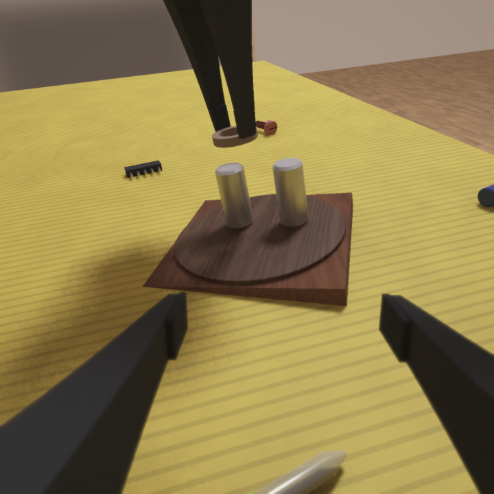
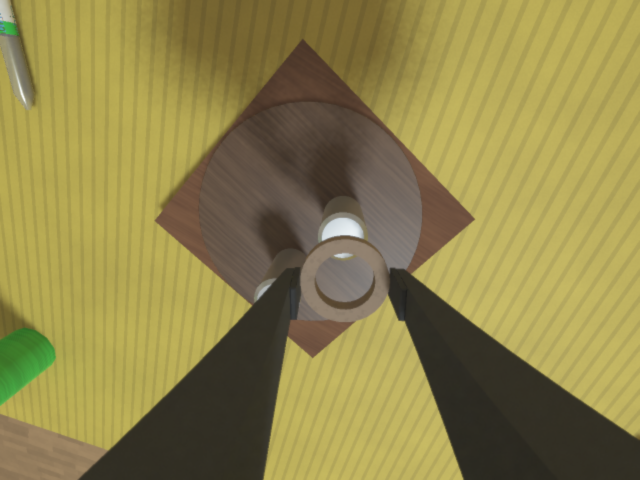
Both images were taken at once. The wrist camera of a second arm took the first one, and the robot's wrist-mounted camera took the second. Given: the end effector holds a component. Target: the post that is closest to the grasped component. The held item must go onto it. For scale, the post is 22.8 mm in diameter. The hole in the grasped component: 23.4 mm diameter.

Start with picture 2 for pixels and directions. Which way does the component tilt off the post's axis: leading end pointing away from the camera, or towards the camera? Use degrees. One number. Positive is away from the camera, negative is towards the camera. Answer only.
1
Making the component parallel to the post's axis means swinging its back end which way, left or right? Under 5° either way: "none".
none
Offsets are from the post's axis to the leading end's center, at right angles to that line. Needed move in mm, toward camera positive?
10.5 mm
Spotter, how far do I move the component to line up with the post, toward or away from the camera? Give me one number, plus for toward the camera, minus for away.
+10.5 mm
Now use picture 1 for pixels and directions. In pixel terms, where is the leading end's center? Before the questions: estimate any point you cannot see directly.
(235, 140)
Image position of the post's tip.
(228, 166)
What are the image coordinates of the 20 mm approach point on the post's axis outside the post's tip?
(223, 141)
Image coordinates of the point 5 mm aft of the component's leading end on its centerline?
(234, 133)
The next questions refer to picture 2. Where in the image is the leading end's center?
(344, 275)
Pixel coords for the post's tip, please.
(342, 238)
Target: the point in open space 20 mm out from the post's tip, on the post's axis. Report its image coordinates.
(342, 252)
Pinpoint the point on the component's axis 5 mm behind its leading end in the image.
(344, 280)
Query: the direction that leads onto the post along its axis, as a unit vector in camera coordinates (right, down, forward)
[0.08, -0.27, 0.96]
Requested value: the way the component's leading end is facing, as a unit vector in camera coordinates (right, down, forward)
[0.06, -0.26, 0.96]
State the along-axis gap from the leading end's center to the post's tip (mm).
17.9
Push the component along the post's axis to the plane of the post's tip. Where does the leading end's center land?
(344, 260)
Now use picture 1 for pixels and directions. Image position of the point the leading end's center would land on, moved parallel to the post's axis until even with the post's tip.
(240, 162)
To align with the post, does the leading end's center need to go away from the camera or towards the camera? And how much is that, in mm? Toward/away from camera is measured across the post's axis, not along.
5.1 mm towards
